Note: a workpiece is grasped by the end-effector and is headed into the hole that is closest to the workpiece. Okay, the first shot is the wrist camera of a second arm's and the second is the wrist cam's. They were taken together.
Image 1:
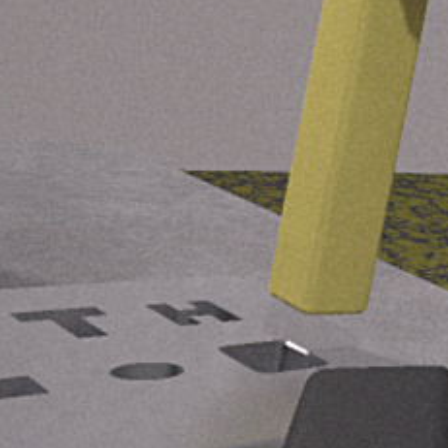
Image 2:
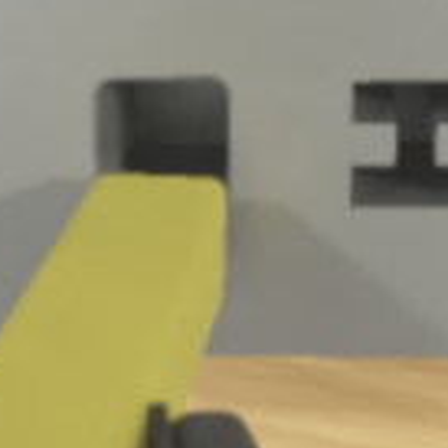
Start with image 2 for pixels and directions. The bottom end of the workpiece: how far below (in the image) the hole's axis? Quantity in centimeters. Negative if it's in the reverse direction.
0.84

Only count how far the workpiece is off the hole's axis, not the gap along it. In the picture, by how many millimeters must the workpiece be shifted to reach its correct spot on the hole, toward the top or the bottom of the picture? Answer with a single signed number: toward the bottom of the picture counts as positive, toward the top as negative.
-8.4 mm
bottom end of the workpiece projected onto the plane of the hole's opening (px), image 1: (309, 350)
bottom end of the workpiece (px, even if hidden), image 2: (159, 238)

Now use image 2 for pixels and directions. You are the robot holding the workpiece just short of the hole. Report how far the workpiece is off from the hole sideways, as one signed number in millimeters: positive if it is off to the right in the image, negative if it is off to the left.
+0.9 mm

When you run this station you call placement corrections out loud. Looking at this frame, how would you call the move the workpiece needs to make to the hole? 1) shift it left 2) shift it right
1

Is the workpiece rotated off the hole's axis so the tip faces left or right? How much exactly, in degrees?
2° right

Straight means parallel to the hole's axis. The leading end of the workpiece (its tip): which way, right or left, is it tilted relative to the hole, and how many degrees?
Right, 2°
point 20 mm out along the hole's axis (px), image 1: (287, 249)
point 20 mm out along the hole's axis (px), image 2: (142, 183)
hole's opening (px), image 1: (273, 356)
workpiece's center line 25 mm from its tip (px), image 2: (126, 308)
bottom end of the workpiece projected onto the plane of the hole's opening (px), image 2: (167, 219)
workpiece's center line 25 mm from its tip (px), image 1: (341, 174)
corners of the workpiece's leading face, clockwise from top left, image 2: (103, 180), (217, 185), (214, 295), (103, 289)
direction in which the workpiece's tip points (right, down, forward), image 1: [-0.20, 0.98, 0.06]

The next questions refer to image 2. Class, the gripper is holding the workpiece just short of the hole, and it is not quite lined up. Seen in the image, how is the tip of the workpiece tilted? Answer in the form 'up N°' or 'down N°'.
up 3°

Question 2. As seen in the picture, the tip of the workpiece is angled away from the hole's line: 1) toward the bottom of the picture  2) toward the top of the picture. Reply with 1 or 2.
2

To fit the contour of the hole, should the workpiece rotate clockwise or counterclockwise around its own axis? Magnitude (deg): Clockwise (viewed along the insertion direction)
2° counterclockwise
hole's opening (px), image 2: (161, 146)
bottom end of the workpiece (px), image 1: (316, 304)

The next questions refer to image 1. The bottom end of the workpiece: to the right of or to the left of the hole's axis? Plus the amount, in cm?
0.65 cm right
